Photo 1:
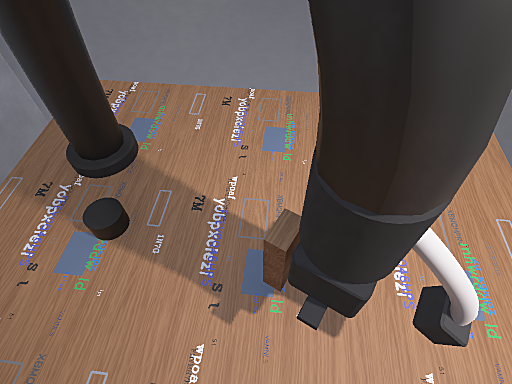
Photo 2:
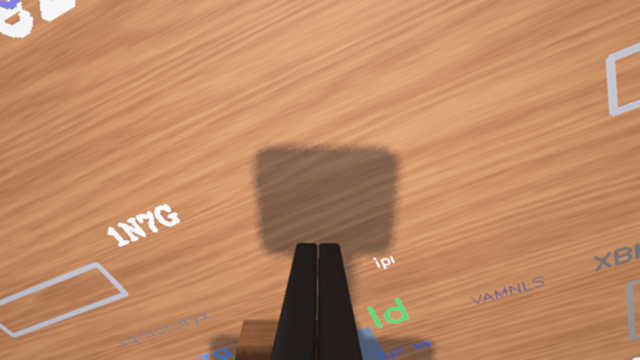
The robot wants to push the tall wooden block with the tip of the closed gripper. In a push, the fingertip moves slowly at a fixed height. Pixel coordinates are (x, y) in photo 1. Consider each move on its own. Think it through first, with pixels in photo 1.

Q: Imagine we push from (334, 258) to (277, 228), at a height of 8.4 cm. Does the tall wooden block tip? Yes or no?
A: Center of mass: (282, 253)
The push is 8.4 cm up, and the edge of the base is 1.0 cm past the center of mass.
Tipping takes table friction over about 0.1, and most tables have more.
Answer: Yes

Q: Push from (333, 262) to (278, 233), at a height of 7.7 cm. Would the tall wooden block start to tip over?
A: Center of mass: (282, 253)
The push is 7.7 cm up, and the edge of the base is 1.0 cm past the center of mass.
Tipping takes table friction over about 0.1, and most tables have more.
Answer: Yes
